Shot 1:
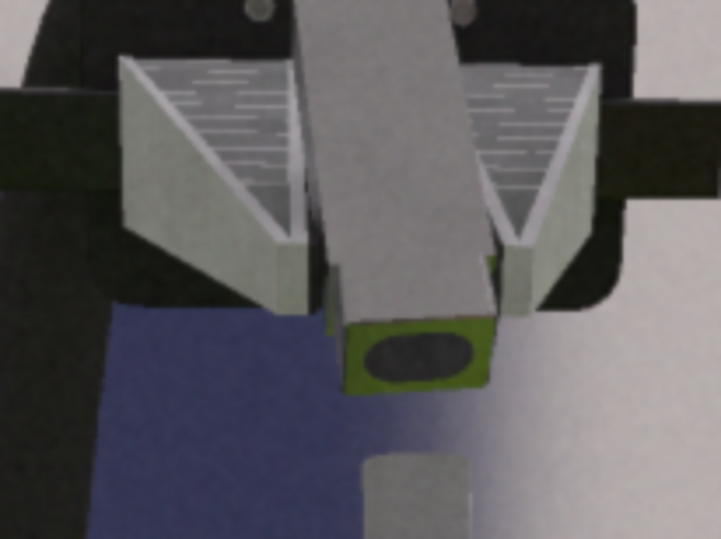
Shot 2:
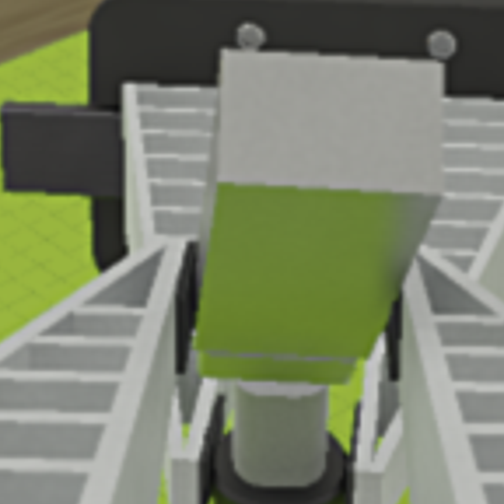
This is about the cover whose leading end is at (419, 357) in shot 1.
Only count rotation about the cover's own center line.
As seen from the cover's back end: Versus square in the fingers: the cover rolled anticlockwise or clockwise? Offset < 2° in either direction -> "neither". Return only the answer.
neither
